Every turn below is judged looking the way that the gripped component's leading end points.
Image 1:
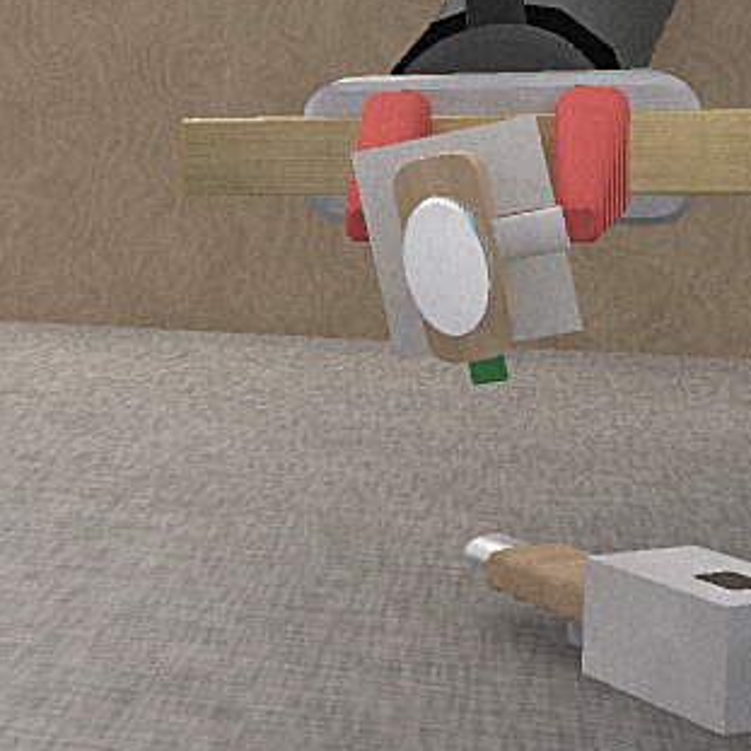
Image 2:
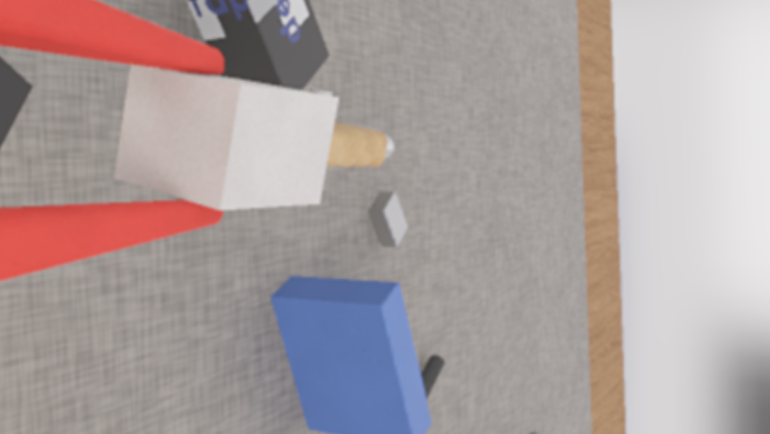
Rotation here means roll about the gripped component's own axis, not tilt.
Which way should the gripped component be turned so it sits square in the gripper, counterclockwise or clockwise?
Counterclockwise

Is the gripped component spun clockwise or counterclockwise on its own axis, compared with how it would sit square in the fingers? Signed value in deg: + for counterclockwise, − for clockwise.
-12
